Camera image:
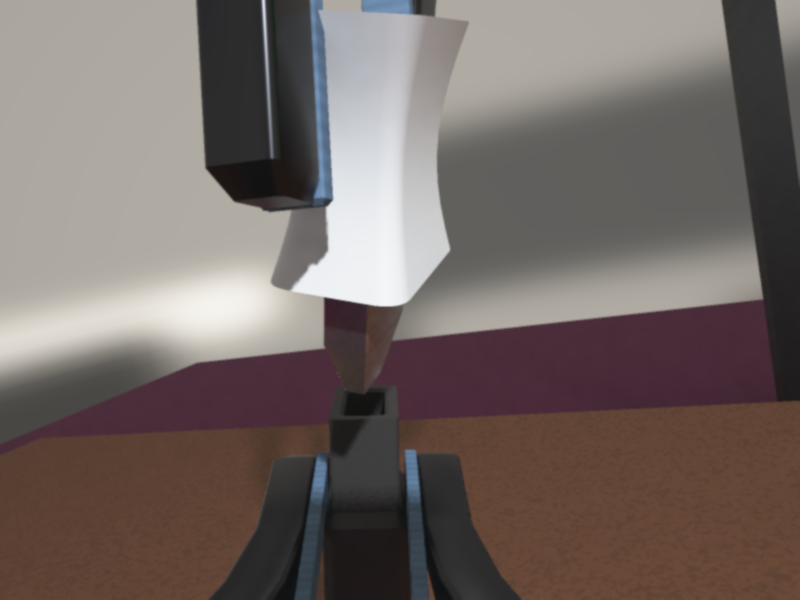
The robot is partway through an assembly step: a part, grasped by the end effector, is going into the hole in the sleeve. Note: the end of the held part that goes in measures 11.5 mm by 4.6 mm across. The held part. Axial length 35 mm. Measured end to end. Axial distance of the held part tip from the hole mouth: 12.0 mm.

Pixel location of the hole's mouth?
(365, 401)
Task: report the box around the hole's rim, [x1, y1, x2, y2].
[342, 388, 385, 415]
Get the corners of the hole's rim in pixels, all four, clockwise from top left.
(347, 389), (384, 388), (385, 414), (342, 415)
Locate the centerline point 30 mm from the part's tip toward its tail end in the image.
(374, 82)
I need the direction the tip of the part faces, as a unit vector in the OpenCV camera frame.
[-0.05, 0.92, 0.38]
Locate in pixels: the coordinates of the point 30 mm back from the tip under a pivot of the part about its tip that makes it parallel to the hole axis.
(356, 85)
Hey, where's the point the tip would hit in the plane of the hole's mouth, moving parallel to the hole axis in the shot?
(366, 489)
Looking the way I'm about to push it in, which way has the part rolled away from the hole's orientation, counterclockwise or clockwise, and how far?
Clockwise, 19°.
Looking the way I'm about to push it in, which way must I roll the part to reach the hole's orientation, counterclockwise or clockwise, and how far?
Counterclockwise, 19°.
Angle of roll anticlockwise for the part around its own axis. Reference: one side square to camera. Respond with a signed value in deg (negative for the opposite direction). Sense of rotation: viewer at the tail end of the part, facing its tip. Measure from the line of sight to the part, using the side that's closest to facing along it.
-19
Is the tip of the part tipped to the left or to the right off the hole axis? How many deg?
Left, 3°
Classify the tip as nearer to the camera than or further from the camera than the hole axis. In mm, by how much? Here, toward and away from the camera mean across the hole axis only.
Nearer, 31.6 mm
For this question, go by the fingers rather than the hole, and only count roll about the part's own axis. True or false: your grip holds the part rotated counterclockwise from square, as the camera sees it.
True
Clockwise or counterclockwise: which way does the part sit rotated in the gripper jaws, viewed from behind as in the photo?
Counterclockwise
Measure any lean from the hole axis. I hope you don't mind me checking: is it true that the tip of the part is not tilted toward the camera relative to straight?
Yes
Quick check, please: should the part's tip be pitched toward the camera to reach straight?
Yes
